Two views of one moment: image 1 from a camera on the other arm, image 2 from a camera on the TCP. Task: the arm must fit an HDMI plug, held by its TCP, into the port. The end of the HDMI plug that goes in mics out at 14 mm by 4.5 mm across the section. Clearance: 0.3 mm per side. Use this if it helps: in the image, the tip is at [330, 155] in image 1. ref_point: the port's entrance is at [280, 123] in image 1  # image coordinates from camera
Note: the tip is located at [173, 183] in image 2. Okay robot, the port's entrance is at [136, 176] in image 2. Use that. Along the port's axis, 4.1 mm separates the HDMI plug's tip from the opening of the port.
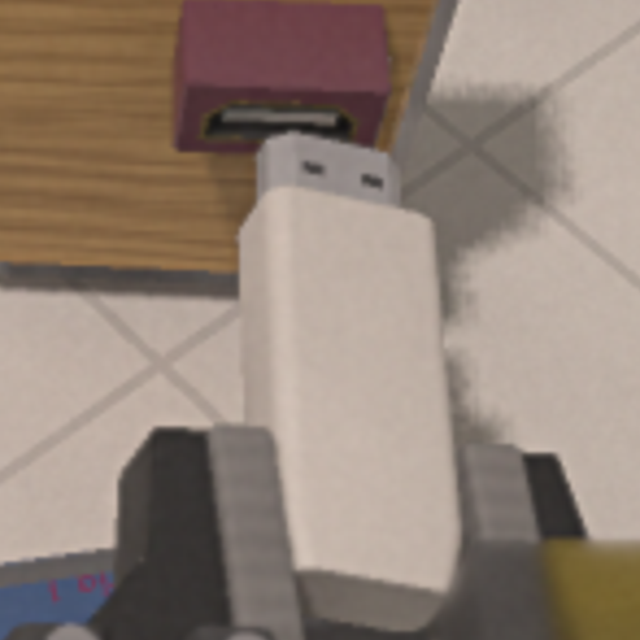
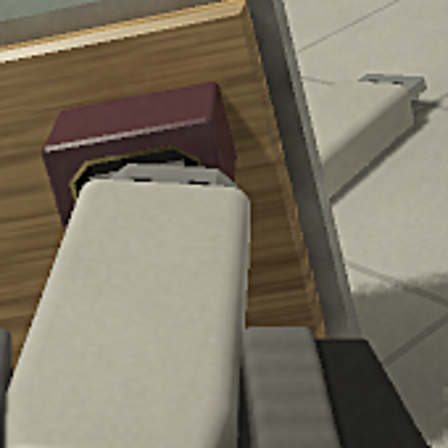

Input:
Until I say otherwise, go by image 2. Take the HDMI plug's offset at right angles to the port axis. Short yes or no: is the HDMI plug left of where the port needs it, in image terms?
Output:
No

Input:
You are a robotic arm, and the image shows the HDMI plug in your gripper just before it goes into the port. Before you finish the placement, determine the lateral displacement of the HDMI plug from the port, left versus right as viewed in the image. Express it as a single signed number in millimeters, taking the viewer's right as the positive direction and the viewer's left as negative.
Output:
+4.2 mm

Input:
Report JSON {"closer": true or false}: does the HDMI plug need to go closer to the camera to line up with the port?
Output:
{"closer": false}

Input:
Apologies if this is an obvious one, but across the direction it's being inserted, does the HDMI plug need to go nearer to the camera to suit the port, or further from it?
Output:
further

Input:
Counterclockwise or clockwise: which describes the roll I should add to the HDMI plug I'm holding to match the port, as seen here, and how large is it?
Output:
Counterclockwise, 15°.

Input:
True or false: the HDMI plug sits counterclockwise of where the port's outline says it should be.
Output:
False.
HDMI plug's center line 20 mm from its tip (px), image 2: [153, 279]
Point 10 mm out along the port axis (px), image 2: [124, 218]
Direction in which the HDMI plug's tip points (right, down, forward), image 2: [0.12, -0.26, 0.96]
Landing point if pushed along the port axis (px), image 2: [176, 167]
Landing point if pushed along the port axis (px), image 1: [328, 123]
